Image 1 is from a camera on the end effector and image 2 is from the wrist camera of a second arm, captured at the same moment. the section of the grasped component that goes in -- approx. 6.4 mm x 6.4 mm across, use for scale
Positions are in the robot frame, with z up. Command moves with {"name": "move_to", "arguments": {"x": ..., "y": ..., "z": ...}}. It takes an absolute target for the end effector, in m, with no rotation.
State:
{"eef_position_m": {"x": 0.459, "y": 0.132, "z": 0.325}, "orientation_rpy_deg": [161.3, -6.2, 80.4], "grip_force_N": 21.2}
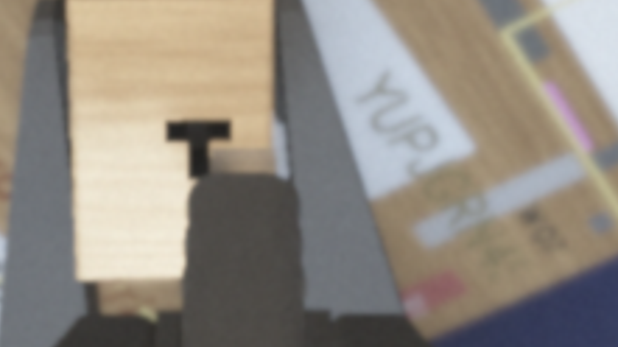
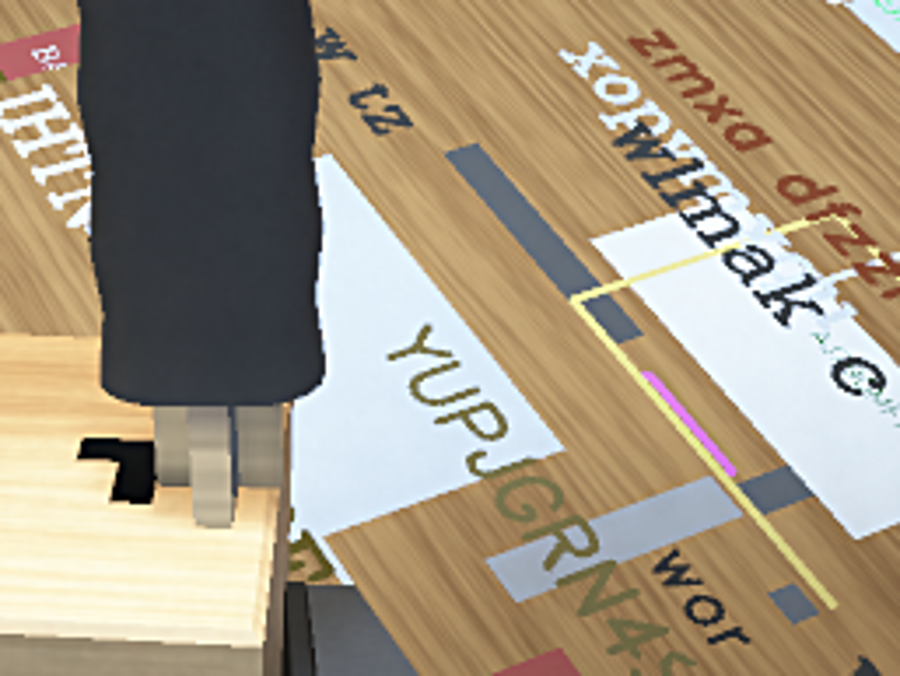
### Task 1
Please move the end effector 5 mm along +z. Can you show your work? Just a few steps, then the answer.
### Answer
Now at {"x": 0.459, "y": 0.132, "z": 0.325}
Move by {"x": 0.000, "y": 0.000, "z": 0.005}
x: 0.459 + 0.000 = 0.459
y: 0.132 + 0.000 = 0.132
z: 0.325 + 0.005 = 0.330
So: {"name": "move_to", "arguments": {"x": 0.459, "y": 0.132, "z": 0.330}}
